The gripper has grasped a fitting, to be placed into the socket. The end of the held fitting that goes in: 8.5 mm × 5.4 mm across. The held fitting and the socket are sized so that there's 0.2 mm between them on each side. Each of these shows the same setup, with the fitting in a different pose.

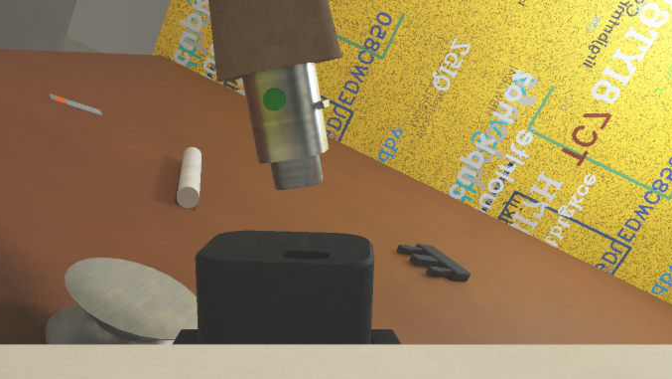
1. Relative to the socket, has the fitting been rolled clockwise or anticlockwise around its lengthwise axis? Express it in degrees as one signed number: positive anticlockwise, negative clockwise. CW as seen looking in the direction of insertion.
-8
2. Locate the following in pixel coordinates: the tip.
[299, 185]
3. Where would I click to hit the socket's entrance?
[305, 254]
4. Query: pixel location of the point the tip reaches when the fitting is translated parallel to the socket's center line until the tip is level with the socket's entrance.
[298, 255]
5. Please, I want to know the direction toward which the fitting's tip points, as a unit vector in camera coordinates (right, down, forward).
[0.18, 0.94, 0.28]

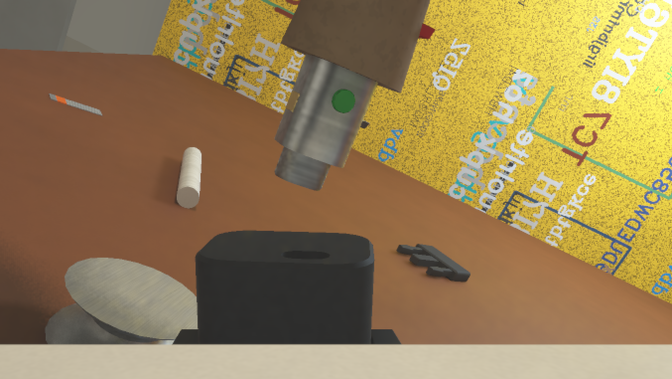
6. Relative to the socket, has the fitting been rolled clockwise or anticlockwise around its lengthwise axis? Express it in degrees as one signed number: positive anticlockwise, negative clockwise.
23
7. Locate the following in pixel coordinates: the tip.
[297, 182]
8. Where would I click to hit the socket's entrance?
[305, 254]
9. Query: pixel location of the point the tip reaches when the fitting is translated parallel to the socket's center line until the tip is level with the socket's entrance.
[296, 260]
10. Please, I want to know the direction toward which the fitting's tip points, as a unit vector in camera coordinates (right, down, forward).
[-0.36, 0.89, 0.28]

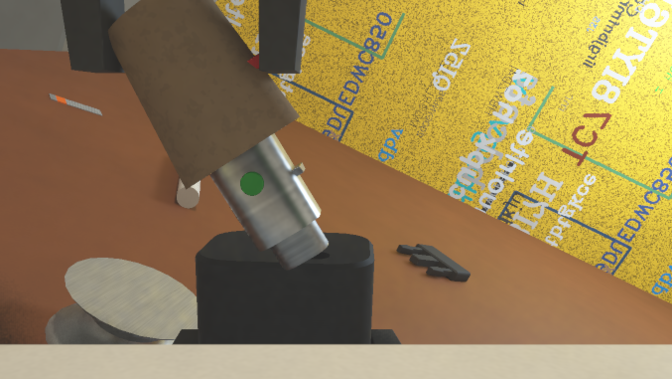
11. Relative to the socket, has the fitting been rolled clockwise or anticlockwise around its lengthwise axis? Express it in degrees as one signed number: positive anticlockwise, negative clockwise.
1
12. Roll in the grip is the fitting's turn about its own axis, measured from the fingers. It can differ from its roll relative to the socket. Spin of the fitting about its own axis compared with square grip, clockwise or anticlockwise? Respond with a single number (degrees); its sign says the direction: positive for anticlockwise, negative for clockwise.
0
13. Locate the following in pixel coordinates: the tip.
[306, 256]
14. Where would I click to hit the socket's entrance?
[305, 254]
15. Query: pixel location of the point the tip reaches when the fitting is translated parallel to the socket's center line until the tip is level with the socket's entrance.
[306, 270]
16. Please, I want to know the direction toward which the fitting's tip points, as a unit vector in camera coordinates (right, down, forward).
[0.53, 0.83, 0.19]

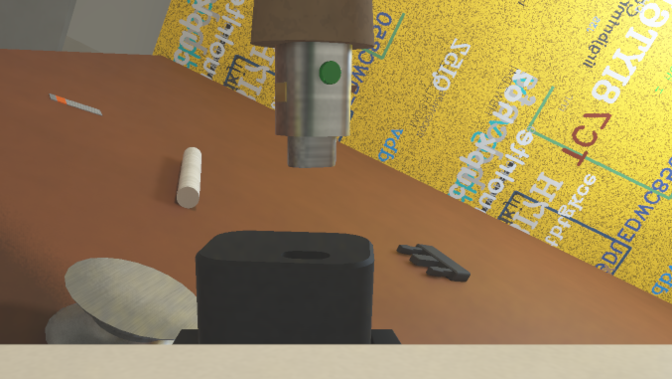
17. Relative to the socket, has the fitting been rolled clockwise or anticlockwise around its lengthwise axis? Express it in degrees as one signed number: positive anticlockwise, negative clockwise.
32
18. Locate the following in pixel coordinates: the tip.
[311, 166]
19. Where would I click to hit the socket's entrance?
[305, 254]
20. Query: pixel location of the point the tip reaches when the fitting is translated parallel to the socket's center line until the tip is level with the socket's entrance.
[310, 256]
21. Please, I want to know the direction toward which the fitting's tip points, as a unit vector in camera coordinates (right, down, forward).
[-0.01, 0.97, 0.26]

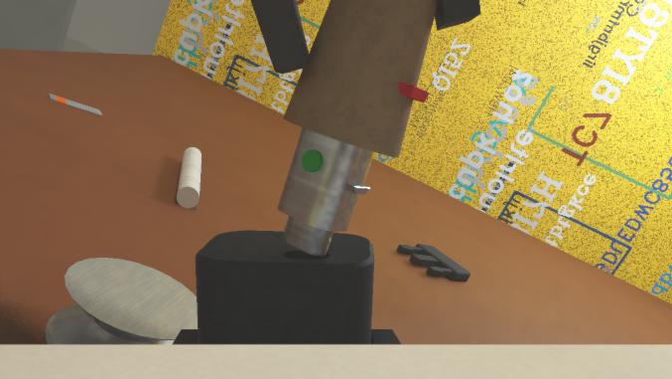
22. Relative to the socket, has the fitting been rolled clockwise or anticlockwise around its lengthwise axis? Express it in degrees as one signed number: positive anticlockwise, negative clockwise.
-30
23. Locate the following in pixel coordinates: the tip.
[303, 246]
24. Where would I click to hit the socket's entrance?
[305, 254]
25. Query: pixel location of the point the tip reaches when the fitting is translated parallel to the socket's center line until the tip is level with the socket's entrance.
[303, 260]
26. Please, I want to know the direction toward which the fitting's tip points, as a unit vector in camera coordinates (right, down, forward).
[-0.30, 0.91, 0.28]

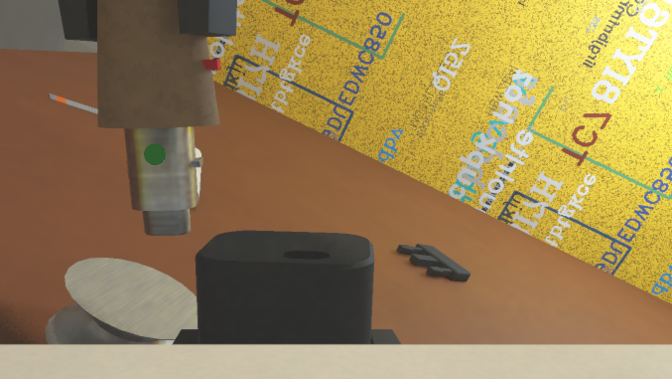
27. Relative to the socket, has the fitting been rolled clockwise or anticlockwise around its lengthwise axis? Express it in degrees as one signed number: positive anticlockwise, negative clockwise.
7
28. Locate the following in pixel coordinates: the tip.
[167, 232]
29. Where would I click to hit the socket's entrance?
[305, 254]
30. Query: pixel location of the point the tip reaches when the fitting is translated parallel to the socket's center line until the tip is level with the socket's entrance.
[168, 248]
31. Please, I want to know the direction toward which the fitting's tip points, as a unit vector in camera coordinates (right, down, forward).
[0.02, 0.95, 0.30]
